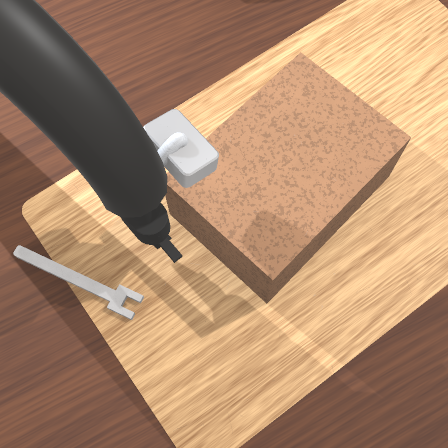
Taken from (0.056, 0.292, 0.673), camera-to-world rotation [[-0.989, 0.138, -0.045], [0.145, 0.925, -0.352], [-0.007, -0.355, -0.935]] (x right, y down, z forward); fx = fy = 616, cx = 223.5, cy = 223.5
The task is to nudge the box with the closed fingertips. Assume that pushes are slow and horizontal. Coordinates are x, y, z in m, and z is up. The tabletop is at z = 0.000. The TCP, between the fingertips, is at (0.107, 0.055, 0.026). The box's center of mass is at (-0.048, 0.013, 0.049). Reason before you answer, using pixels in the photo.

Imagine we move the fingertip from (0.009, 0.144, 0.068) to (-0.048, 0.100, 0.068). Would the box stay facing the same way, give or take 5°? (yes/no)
Center of mass: (283, 177)
Path: (253, 295) to (300, 246)
Looking along the push, its line passes 0.070 m right of the center of mass.
Pushing on the right turns it counterclockwise.
Answer: no
